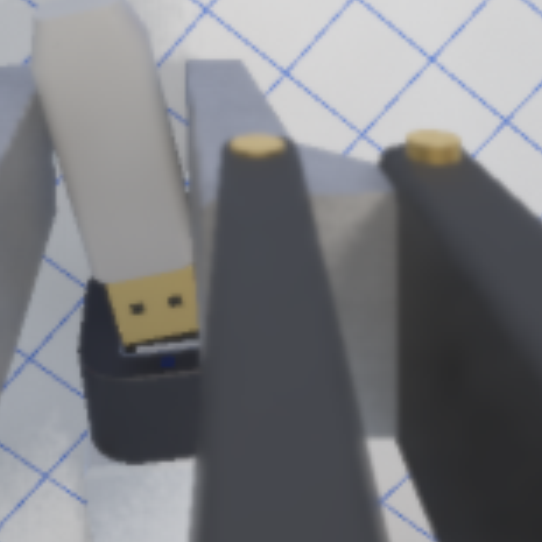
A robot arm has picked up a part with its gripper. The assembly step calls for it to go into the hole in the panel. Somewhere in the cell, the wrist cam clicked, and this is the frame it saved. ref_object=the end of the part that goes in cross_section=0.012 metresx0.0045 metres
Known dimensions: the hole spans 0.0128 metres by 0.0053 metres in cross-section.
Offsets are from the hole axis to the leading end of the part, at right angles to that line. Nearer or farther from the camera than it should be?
nearer
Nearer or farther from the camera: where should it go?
farther
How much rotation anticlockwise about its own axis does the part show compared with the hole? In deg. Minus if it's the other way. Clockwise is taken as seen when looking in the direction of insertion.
0
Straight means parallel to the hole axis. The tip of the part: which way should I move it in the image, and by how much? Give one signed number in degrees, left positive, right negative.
6°
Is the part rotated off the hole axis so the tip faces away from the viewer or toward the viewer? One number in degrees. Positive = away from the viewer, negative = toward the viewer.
6
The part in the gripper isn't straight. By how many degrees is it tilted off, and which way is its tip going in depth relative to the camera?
6°, tip away from the camera
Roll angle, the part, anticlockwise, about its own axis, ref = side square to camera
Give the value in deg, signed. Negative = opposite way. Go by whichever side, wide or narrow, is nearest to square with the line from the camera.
-9
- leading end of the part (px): (164, 325)
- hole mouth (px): (167, 337)
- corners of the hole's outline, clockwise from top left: (124, 331), (209, 321), (212, 344), (123, 354)
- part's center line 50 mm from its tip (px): (78, 7)
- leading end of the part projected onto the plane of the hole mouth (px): (168, 352)
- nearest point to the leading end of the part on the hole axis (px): (164, 312)
